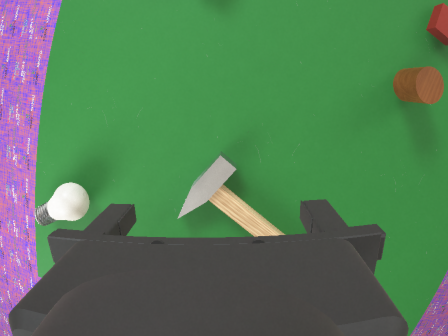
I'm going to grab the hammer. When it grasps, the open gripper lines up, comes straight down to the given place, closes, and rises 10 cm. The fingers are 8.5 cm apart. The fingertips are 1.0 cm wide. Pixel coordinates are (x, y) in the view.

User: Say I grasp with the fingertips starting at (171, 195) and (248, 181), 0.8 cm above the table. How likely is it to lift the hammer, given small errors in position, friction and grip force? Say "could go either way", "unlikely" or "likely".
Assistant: likely
